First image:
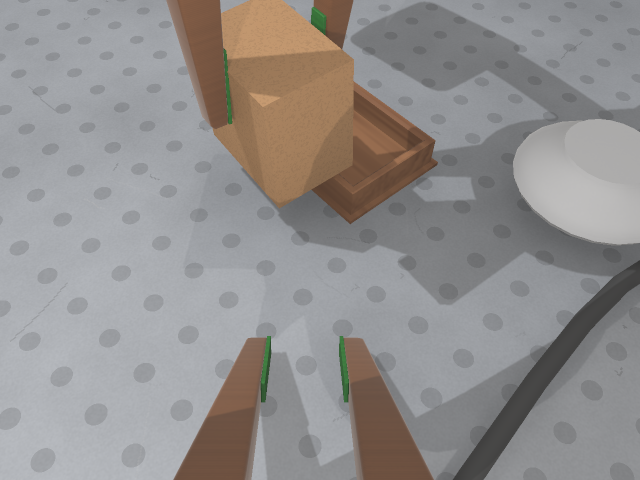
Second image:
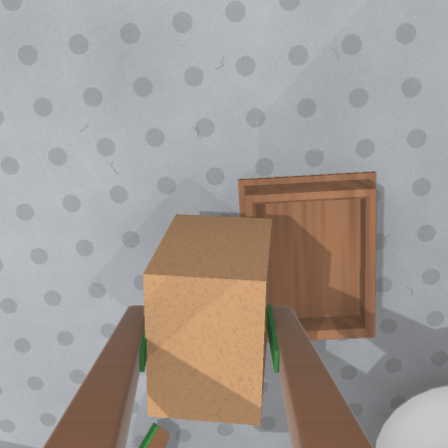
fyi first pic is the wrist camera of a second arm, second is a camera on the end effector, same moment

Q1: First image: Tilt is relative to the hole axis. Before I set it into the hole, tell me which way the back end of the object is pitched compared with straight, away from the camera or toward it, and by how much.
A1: Toward the camera by 3.2°
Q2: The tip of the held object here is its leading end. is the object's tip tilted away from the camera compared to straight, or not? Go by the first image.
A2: yes
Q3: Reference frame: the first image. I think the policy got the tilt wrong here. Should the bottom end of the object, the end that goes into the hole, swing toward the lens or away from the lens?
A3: toward
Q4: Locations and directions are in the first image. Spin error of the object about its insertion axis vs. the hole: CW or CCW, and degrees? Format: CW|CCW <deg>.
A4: CW 4.6
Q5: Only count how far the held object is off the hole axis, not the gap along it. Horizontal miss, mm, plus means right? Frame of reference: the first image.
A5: -22 mm
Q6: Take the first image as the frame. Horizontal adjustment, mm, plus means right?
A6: 22 mm
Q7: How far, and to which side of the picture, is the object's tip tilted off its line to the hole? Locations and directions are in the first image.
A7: 3.4° to the right
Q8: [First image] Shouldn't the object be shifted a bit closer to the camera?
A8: No
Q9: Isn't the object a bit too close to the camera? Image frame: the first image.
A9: Yes
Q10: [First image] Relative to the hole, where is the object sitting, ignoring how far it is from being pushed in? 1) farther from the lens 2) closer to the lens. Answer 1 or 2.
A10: 2
